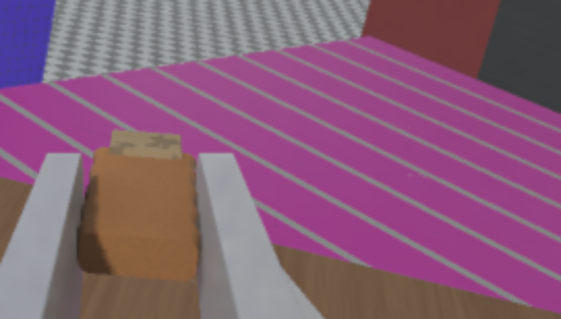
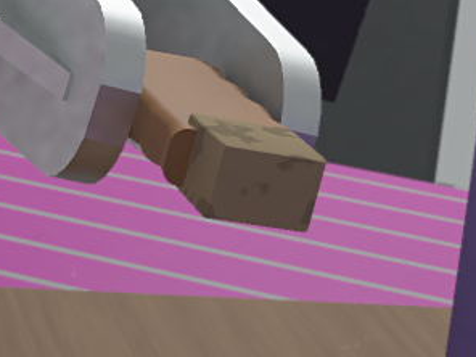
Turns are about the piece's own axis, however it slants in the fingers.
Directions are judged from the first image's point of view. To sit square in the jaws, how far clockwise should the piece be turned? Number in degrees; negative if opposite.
-4.1
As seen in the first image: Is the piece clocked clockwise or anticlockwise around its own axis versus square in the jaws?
clockwise
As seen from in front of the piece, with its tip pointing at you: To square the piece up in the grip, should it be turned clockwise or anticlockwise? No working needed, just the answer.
clockwise
